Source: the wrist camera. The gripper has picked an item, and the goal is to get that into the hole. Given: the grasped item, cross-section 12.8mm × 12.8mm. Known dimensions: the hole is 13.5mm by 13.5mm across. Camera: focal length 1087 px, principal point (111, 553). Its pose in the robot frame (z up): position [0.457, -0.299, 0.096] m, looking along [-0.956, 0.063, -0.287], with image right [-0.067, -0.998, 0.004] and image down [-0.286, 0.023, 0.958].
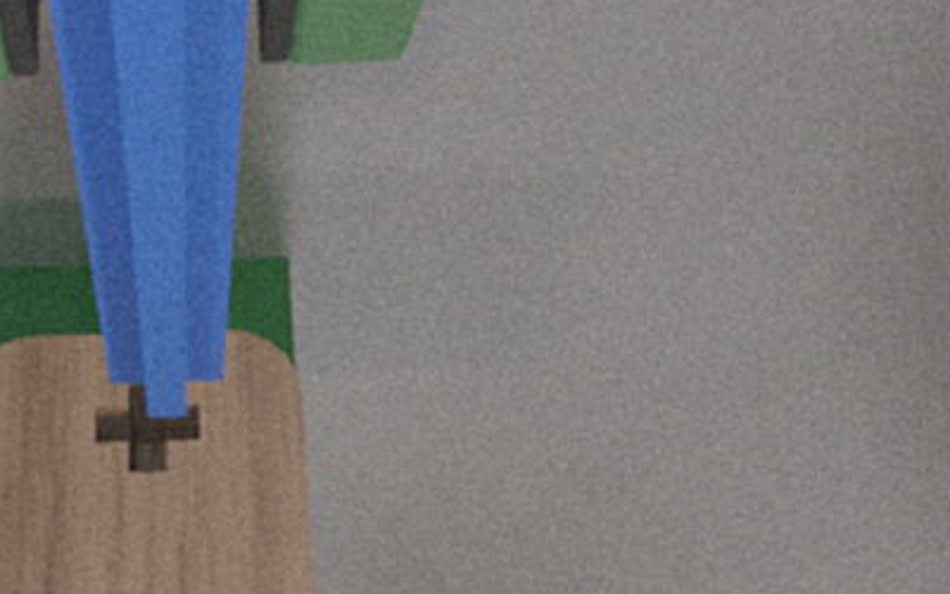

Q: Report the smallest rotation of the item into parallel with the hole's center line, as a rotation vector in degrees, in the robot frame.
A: [0, 0, 0]
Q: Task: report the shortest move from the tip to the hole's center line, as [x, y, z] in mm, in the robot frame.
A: [0.0, 2.7, 0.1]
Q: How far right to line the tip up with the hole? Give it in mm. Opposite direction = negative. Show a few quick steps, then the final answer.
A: Tip at (166, 368), hole at (147, 423)
Gap along the axis ≈ 15.4 mm
Pushed straight in, it lands at (168, 421)
Its miss has a component of 21.1 px right
Scale that way ≈ 7.75 px/mm
Offset = 21.1 / 7.75 = 2.7 mm
=> -2.7
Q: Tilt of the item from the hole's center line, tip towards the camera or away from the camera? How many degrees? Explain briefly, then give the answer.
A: Tip at (166, 368)
50 mm back along its center line: (152, 56)
If it were straight, that would be at (153, 54)
The difference has a component of 2.4 px towards the camera
At about 11.54 px/mm, that's 2.4 / 11.54 = 0.2 mm
Its tail end leans asin(0.2 / 50) = 0° that way
=> 0 degrees
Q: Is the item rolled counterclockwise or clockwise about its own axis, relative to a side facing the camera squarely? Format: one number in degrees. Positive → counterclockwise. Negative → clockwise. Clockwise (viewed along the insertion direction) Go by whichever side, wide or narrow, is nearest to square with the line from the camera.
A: -1
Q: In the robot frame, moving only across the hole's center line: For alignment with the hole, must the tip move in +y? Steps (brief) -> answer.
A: Move right ≈ -2.7 mm, along [0.00, -1.00, -0.04]
Move away from the camera ≈ 0.0 mm, along [0.00, 0.04, -1.00]
y: -2.7 × -1.0 + 0.0 × 0.04 = 2.7 mm
=> yes
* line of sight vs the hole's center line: 24 degrees
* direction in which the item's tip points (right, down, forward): [0.07, 0.28, 0.96]
